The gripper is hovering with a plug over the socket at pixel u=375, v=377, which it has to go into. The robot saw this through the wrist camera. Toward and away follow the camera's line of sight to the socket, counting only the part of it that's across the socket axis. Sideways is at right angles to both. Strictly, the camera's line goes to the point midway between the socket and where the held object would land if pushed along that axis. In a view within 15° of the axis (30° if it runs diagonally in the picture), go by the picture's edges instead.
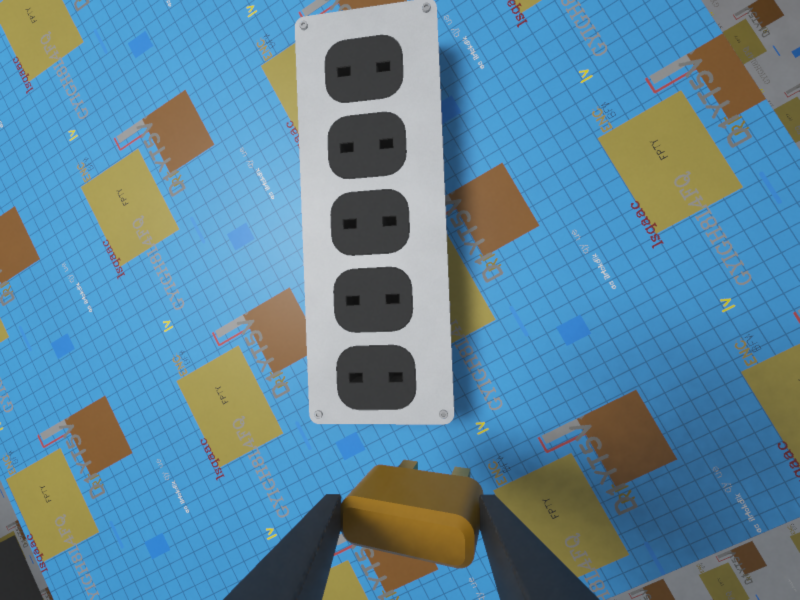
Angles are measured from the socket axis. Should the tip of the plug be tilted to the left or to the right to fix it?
The tip should be tilted to the left.

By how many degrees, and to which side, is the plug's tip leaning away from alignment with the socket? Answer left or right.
10 degrees, right

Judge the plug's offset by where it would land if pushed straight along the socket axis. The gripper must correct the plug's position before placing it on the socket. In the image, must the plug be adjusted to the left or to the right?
To the left

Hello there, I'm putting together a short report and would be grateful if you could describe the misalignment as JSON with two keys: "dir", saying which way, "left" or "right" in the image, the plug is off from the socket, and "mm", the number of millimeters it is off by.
{"dir": "right", "mm": 42.0}

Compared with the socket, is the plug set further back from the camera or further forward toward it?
Further back

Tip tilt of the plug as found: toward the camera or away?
As found, the tip is tilted 5° toward the camera.

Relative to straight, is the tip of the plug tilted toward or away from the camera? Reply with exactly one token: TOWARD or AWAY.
TOWARD

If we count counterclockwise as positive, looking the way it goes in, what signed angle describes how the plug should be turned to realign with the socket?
2°
